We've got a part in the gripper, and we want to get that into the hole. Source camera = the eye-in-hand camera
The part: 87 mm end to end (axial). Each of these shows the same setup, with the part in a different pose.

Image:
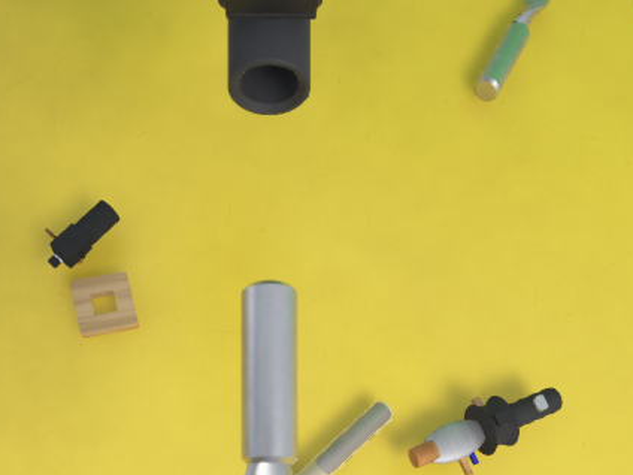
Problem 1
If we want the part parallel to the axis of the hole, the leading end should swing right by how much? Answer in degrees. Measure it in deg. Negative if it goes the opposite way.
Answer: 0.0

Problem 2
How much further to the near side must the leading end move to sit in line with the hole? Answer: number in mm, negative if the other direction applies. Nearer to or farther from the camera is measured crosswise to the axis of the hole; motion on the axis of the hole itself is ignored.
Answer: -6.5

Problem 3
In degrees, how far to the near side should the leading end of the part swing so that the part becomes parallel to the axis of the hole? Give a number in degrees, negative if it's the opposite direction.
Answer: 0.0
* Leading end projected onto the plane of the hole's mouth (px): x=269, y=70
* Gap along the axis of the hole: 48.4 mm

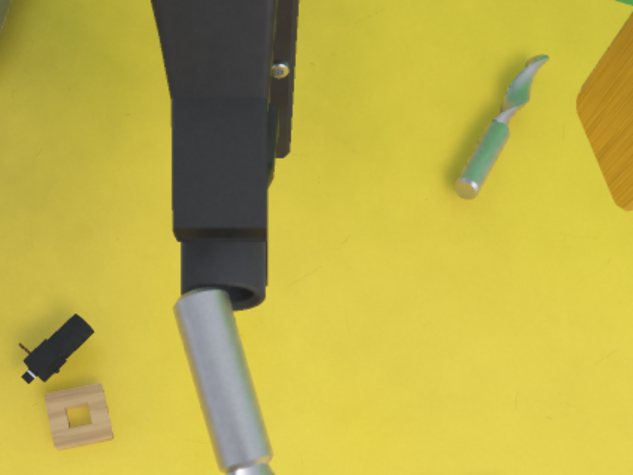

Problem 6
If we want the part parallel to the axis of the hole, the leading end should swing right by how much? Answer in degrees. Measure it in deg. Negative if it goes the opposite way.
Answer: 16.0

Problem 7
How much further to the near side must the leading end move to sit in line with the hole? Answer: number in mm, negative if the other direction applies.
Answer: -5.4

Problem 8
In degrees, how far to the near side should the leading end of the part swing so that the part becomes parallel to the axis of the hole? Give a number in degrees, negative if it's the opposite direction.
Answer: -0.5
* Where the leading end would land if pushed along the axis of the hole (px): x=199, y=289
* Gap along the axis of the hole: 1.6 mm

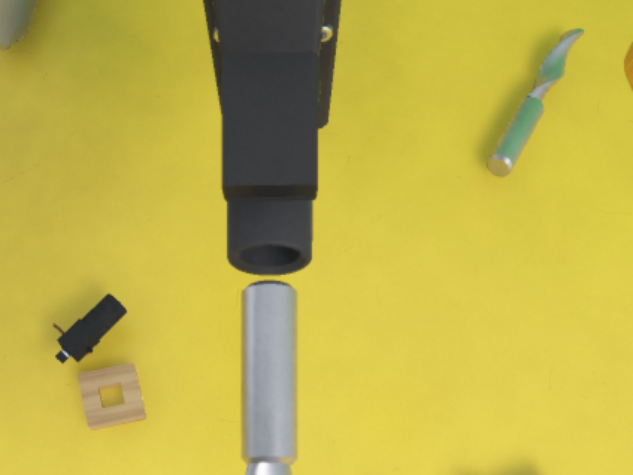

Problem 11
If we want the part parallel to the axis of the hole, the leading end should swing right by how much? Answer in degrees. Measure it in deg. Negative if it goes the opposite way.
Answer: 0.0

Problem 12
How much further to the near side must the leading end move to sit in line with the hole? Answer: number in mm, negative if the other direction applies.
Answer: -3.7

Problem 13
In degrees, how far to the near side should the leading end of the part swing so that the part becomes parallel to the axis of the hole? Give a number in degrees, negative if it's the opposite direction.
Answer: 0.0
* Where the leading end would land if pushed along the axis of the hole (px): x=269, y=254
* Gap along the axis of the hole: 7.7 mm

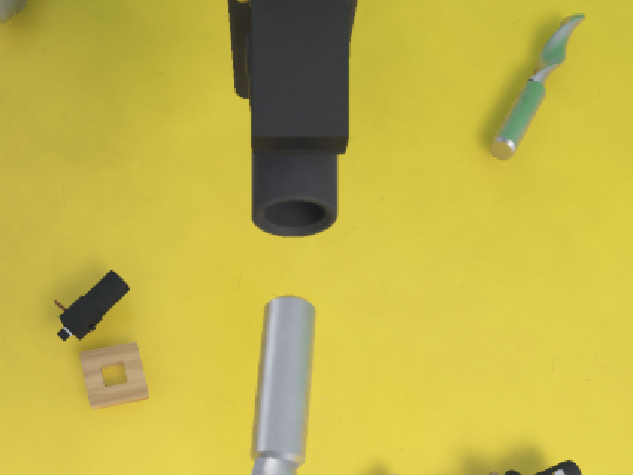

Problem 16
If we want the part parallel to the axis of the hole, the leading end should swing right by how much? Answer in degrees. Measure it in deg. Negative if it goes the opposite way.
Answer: -4.6

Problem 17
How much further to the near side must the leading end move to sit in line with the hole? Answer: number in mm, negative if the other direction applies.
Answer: 10.0

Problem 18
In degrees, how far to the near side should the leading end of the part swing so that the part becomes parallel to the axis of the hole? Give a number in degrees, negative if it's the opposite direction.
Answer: 10.9
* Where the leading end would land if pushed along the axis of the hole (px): x=290, y=238
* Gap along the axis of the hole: 16.3 mm

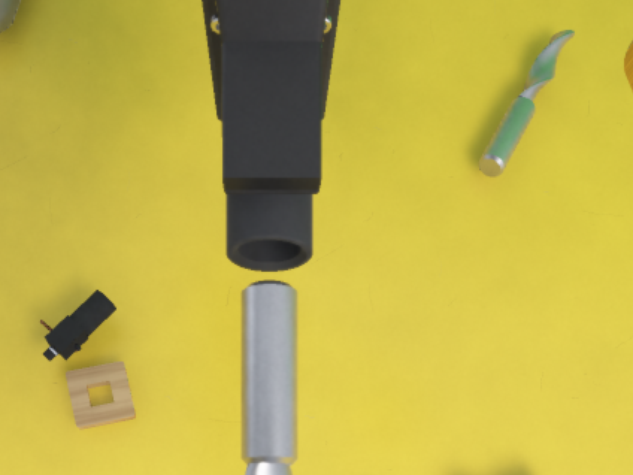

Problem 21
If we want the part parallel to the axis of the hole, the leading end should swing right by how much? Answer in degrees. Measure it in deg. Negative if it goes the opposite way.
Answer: 0.0

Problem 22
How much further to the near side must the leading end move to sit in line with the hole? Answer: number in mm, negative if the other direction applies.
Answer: 0.0

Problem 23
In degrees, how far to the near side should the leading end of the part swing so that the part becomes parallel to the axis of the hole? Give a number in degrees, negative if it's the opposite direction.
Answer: 0.0
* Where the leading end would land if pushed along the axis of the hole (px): x=269, y=255
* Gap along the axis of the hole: 7.2 mm

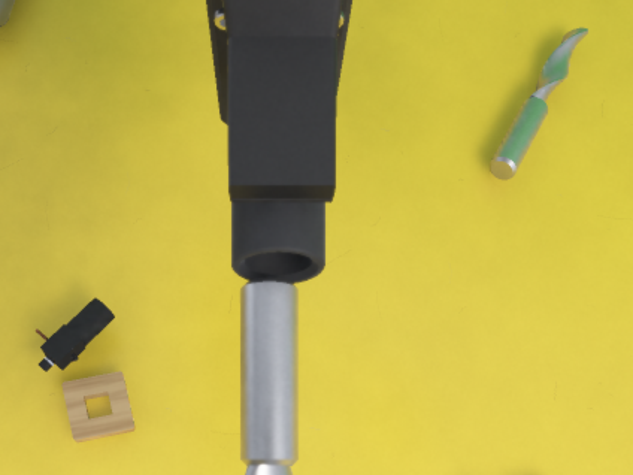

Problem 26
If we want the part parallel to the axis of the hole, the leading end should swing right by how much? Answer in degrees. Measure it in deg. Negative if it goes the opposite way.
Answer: 0.0

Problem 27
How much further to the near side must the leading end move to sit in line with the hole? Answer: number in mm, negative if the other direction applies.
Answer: 6.7

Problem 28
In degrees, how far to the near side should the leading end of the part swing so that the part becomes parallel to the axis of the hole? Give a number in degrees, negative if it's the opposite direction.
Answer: -3.3
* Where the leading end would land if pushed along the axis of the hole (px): x=269, y=280
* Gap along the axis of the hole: 0.9 mm

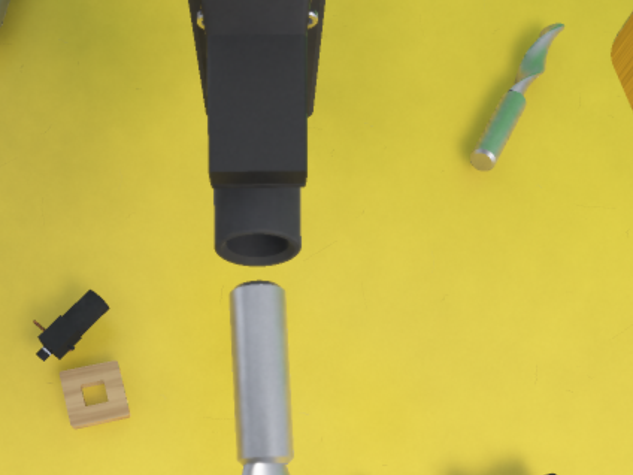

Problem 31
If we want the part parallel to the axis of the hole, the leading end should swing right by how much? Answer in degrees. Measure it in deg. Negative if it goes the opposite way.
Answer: 2.0

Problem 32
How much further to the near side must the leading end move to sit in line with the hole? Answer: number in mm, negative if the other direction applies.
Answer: 0.0

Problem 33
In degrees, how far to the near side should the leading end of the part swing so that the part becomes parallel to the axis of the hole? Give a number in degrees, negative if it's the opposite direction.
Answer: 0.0
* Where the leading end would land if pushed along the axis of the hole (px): x=256, y=250
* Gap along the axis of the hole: 8.5 mm

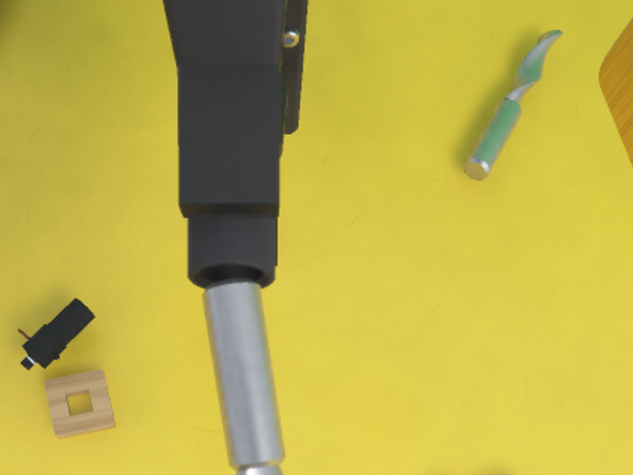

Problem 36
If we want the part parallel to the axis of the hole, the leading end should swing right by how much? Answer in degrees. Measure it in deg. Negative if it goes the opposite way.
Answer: 9.0

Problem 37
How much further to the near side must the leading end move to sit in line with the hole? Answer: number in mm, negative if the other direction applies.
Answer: -3.4

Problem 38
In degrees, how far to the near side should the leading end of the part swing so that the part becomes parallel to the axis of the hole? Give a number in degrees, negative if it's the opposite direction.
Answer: -4.3
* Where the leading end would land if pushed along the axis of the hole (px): x=230, y=273
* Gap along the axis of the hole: 2.6 mm
